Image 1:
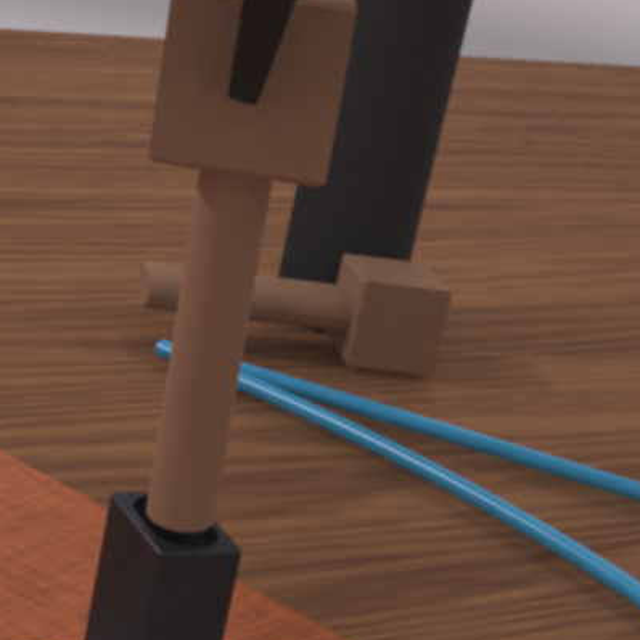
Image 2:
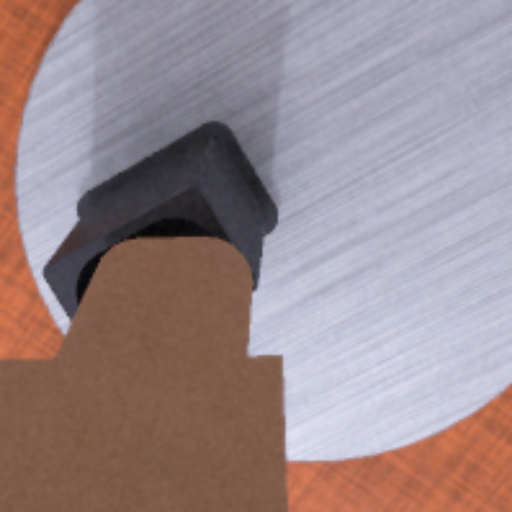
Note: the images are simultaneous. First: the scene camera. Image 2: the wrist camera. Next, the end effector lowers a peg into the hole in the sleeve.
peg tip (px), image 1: (181, 509)
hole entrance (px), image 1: (175, 520)
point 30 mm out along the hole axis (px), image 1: (203, 376)
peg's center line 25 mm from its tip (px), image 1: (201, 387)
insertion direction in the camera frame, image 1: [-0.15, 0.93, 0.35]
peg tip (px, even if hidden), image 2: (173, 281)
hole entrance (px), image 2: (148, 279)
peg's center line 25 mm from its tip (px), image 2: (156, 344)
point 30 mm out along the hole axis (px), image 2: (120, 345)
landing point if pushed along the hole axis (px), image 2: (176, 273)
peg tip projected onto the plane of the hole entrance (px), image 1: (177, 529)
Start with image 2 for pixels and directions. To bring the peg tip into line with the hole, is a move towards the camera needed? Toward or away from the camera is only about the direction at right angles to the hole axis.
no
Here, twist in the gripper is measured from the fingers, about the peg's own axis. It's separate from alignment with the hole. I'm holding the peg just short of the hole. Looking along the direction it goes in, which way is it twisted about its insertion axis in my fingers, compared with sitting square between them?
Counterclockwise
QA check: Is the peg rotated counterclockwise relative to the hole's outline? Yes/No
No
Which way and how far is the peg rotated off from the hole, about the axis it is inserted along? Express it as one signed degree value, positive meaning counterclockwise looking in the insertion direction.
-28°
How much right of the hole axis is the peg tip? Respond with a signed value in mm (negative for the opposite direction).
+3.3
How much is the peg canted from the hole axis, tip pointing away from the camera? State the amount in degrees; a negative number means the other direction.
-1
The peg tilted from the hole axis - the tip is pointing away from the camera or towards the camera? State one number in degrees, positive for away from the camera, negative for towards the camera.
-1
